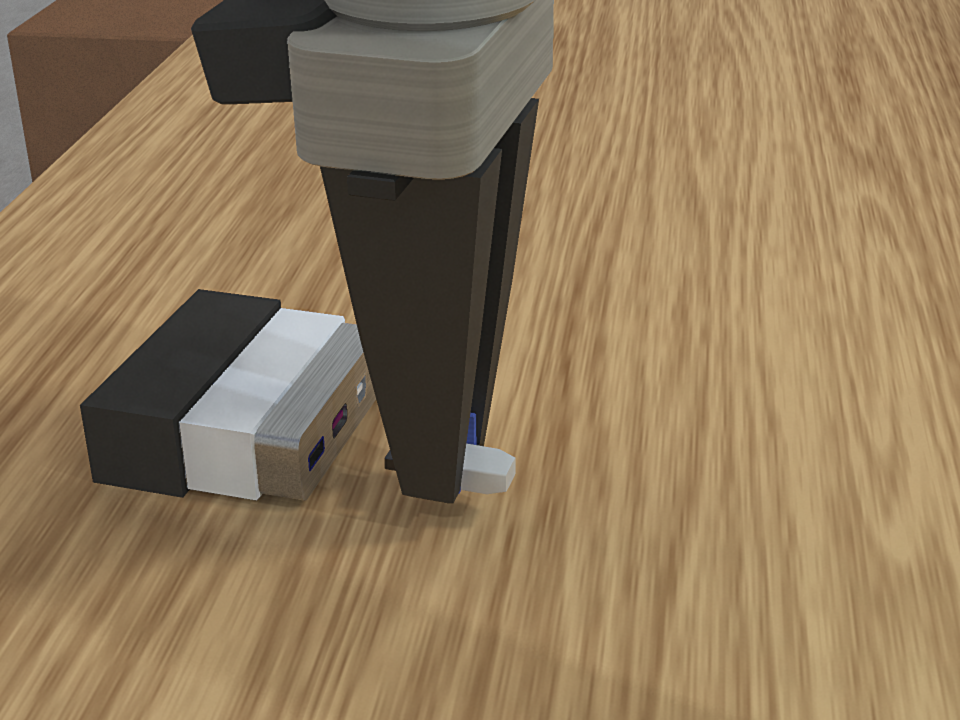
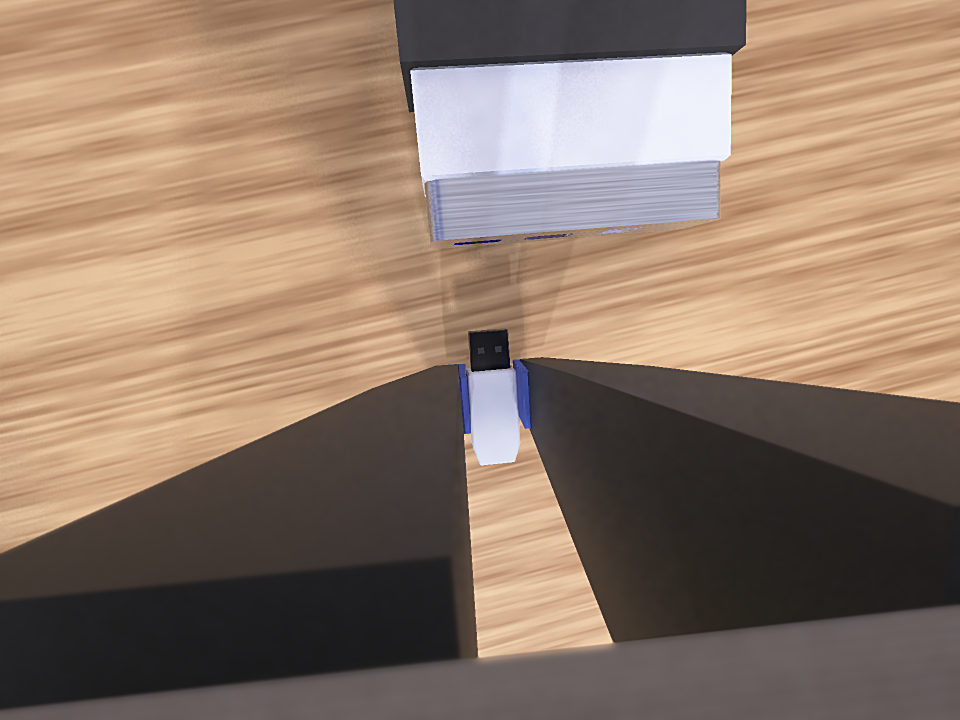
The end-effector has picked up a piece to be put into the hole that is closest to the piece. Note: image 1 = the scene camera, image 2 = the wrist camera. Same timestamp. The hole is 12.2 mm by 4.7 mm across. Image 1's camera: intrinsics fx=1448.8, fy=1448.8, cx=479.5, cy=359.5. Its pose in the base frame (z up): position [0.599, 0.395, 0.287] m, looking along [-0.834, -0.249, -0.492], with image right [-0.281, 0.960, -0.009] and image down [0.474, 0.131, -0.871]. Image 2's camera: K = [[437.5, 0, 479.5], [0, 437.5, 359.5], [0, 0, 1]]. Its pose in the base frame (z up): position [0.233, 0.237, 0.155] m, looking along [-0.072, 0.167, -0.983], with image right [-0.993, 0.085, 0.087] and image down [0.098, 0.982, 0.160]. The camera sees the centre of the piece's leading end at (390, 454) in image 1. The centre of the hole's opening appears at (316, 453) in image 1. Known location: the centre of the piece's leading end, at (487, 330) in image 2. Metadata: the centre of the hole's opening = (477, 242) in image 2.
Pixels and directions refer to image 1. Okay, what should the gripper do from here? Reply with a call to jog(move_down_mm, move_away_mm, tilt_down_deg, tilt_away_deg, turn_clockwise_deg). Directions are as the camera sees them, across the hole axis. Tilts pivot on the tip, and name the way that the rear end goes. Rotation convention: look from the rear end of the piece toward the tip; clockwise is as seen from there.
jog(3.6, 2.0, -1, 0, 0)

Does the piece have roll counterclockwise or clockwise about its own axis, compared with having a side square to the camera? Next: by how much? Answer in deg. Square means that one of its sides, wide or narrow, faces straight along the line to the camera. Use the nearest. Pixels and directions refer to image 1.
35° counterclockwise
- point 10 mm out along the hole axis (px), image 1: (344, 457)
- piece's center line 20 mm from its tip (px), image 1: (447, 463)
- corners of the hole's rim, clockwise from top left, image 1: (322, 438), (323, 449), (310, 469), (309, 457)
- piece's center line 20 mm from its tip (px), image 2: (491, 394)
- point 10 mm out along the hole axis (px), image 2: (480, 275)
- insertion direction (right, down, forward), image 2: [-0.09, -0.98, -0.17]
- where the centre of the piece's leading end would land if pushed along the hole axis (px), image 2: (480, 240)
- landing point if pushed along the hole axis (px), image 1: (316, 442)

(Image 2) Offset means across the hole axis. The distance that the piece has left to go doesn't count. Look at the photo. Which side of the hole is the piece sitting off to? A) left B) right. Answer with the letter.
B

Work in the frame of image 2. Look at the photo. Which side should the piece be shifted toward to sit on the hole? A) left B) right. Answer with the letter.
A
